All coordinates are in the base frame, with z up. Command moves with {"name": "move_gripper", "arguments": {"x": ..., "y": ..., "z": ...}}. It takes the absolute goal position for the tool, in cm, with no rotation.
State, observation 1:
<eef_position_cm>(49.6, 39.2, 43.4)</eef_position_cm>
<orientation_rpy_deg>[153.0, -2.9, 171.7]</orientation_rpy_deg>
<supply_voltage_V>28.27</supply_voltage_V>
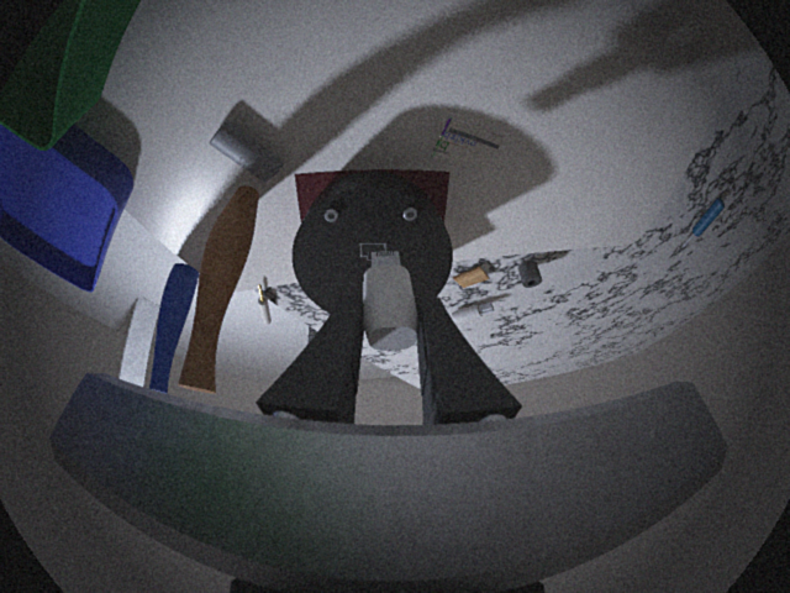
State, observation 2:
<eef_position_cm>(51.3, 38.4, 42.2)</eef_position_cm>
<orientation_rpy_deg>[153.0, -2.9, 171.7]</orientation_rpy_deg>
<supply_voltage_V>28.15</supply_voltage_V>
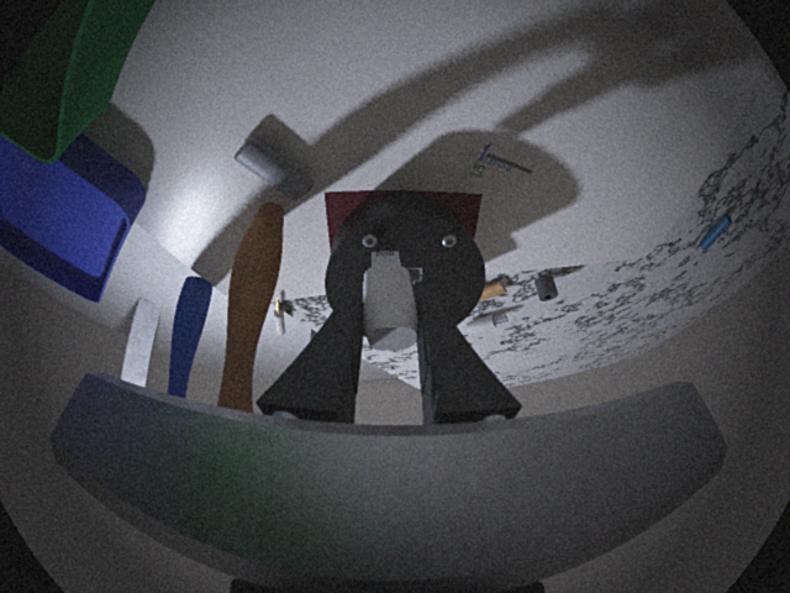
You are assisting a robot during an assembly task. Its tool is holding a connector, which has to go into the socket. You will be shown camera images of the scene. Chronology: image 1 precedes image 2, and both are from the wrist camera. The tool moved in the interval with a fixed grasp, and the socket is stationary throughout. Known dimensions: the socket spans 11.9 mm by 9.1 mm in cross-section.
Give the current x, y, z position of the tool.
(51.3, 38.4, 42.2)
